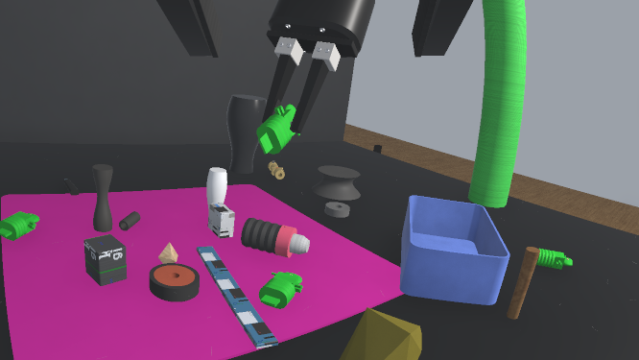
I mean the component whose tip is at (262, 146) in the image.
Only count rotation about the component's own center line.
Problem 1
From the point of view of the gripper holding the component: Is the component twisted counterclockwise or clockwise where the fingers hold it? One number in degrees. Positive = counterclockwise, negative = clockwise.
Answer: -20
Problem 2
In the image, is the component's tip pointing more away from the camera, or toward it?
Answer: Toward
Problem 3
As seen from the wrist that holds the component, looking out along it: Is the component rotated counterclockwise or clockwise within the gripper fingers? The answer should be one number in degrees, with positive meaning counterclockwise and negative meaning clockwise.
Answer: -20
